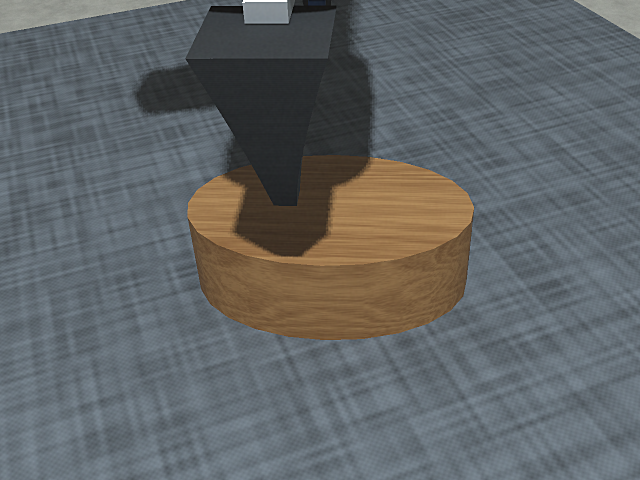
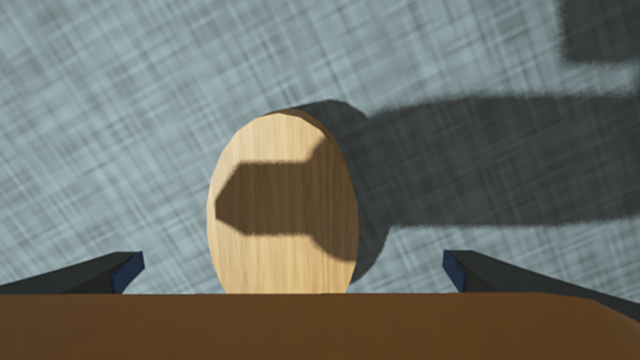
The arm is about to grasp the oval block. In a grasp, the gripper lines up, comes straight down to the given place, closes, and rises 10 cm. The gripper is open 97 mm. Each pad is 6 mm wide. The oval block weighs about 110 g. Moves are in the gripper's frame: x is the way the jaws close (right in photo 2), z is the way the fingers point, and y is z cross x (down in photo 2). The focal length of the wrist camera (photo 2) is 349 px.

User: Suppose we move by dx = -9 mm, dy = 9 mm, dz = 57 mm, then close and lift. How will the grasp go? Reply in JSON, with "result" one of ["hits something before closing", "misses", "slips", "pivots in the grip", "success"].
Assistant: {"result": "success"}

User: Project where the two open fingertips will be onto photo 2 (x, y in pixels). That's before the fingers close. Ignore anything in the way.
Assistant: [186, 221] and [384, 220]

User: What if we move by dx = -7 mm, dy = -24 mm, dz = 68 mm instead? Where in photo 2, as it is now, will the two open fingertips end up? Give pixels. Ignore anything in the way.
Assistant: [191, 149] and [386, 148]

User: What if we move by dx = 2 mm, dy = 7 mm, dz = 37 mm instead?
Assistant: [194, 234] and [418, 232]

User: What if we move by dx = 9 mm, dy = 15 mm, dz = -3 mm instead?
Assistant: [174, 305] and [470, 304]

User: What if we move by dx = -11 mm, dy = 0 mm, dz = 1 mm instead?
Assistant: [111, 258] and [407, 257]

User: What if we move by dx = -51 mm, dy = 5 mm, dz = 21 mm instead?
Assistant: [42, 244] and [291, 243]

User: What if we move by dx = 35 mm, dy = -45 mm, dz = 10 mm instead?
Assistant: [248, 117] and [552, 114]

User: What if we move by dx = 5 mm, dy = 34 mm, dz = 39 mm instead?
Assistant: [207, 285] and [418, 284]

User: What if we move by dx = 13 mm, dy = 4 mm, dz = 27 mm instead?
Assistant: [210, 235] and [451, 234]
